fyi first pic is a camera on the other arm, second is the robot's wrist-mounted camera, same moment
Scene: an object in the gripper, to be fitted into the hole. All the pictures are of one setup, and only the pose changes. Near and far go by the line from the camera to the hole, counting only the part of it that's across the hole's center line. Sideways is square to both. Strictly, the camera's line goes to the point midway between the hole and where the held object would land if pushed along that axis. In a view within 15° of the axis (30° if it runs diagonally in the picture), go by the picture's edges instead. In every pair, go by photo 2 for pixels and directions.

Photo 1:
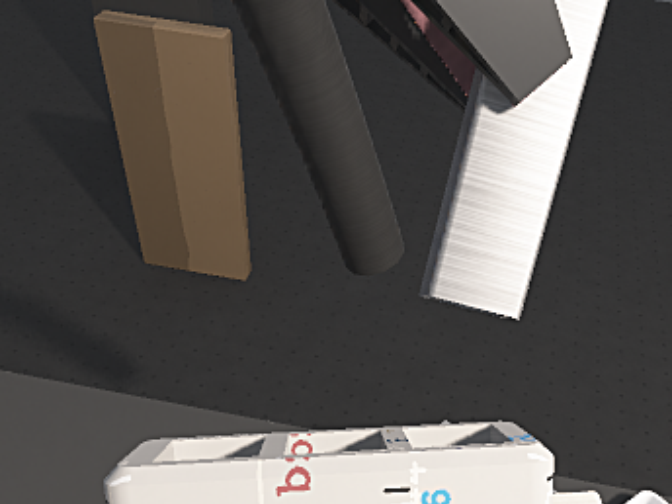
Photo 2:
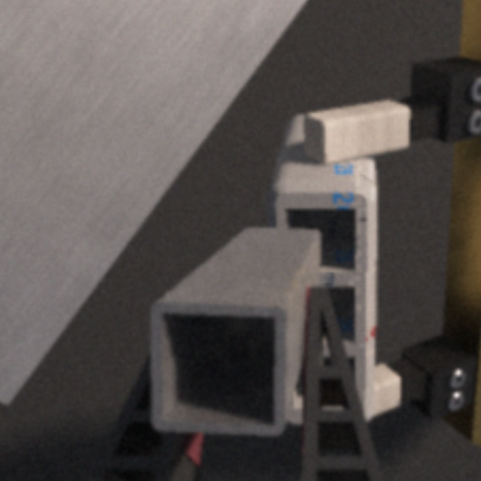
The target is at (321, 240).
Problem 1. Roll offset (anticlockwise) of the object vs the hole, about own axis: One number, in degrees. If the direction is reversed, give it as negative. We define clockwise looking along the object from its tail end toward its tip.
-1.9

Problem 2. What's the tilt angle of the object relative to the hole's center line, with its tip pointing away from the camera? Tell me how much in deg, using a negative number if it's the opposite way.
15.8

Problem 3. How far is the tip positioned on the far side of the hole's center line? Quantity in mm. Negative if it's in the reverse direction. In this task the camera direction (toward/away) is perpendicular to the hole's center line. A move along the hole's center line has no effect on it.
-2

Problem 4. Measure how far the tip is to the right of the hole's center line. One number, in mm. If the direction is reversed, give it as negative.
-7

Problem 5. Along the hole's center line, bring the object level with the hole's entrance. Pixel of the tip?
(289, 226)

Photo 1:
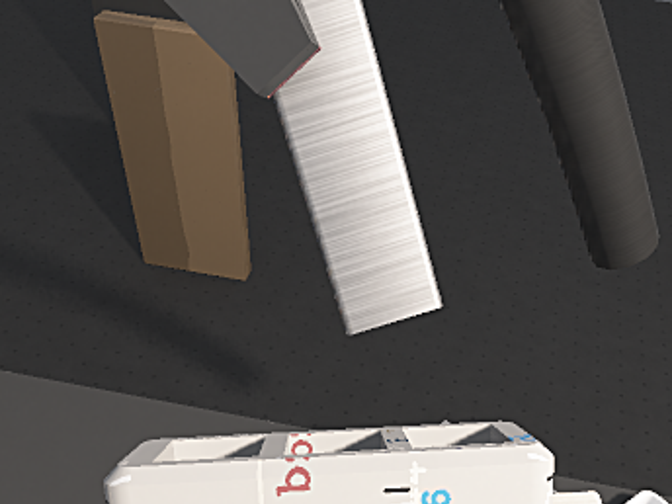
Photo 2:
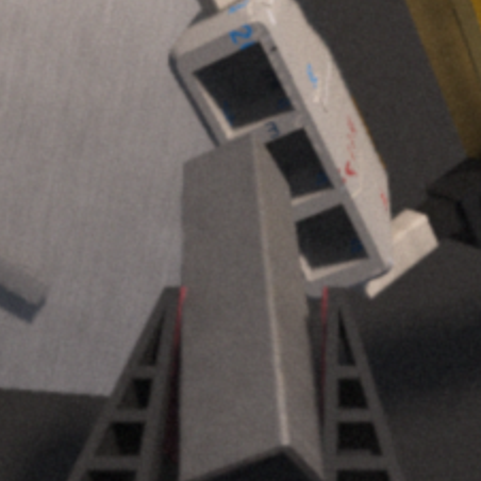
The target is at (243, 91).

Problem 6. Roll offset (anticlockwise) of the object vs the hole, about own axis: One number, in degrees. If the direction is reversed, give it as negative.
-0.8

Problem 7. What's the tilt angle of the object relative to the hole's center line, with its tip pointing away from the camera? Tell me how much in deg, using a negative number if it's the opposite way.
-7.9

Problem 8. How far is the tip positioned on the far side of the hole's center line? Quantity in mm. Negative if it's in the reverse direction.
9

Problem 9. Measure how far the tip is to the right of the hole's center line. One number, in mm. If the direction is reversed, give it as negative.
4

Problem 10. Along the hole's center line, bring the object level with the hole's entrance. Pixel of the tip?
(249, 138)
